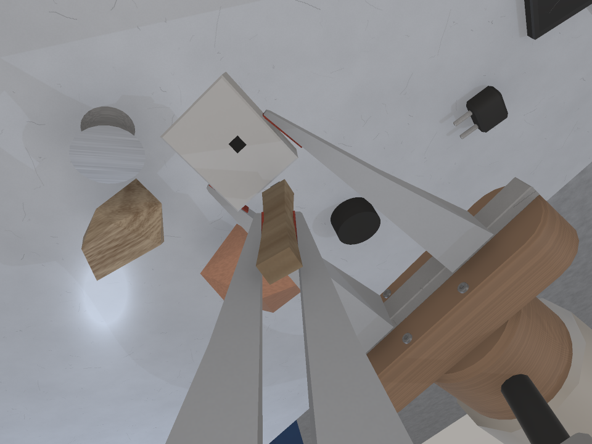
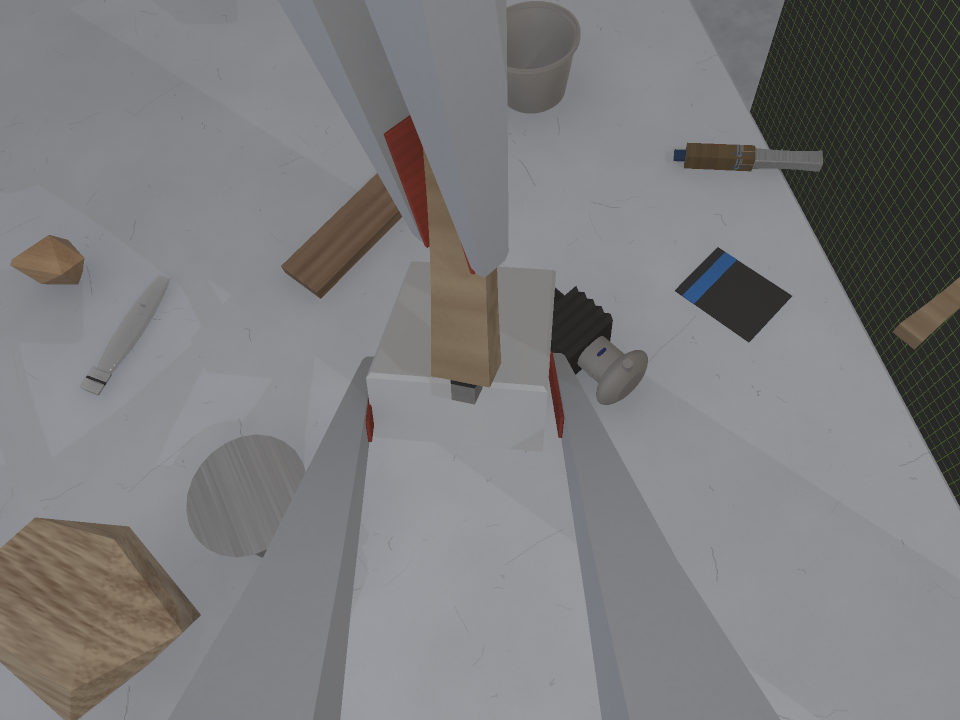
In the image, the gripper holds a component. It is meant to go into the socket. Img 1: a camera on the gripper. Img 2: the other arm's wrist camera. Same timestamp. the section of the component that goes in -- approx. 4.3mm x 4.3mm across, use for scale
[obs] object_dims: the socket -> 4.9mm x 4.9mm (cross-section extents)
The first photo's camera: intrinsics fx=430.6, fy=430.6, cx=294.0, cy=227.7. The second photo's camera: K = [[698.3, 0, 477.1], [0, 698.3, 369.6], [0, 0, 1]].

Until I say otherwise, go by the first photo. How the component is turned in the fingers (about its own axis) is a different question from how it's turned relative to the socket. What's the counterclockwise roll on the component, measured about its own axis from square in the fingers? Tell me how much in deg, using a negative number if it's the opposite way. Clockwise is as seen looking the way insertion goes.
30
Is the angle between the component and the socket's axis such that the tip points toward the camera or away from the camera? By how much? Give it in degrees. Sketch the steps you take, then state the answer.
If it were straight, the component would be seen about 19° from end-on
It's seen about 19° from end-on
Its rear end leans 19 - 19 = 0°
=> 0°
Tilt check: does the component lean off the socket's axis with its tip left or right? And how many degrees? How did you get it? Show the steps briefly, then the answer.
Tip at (277, 188)
50 mm back along its center line: (278, 243)
If it were straight, that would be at (279, 242)
The difference has a component of 0.8 px left
At about 3.41 px/mm, that's 0.8 / 3.41 = 0.2 mm
Its rear end leans asin(0.2 / 50) = 0° that way
=> 0°
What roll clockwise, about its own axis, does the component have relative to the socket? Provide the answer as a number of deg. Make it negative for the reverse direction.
10
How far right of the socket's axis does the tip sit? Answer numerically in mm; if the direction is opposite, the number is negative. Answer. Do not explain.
17.4
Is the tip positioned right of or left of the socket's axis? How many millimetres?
Right, 17.4 mm
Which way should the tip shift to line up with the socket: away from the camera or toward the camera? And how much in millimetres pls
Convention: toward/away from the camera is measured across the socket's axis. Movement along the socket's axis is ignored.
Toward, 15.4 mm
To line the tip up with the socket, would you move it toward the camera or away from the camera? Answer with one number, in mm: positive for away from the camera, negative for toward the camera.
-15.4
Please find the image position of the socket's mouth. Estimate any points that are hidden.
(237, 144)
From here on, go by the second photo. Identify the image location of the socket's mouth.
(485, 319)
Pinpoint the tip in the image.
(467, 394)
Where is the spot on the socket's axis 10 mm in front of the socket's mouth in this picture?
(485, 277)
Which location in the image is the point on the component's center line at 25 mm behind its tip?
(464, 272)
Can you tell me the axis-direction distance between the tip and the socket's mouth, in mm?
0.2 mm
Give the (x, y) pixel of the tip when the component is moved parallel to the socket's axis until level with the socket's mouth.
(467, 395)
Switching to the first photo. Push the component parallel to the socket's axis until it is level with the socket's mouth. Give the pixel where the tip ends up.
(277, 188)
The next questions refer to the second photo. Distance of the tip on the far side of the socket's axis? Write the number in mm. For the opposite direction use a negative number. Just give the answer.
-23.0
